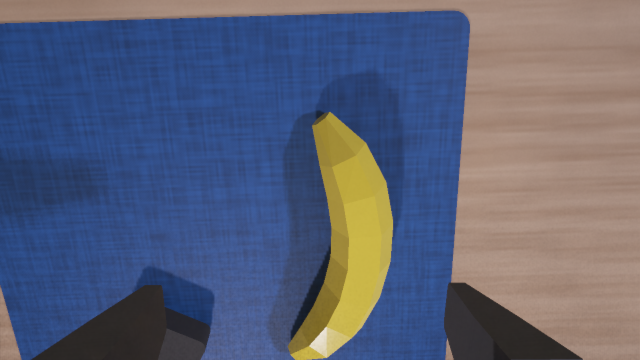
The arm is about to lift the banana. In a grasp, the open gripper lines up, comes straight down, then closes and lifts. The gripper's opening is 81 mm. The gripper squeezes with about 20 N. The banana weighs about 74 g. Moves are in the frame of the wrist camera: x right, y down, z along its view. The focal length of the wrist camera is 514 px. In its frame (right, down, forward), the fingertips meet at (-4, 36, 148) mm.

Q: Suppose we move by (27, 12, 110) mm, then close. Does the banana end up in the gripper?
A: No.

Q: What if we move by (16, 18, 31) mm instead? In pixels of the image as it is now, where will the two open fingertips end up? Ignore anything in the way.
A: (238, 336) and (470, 333)
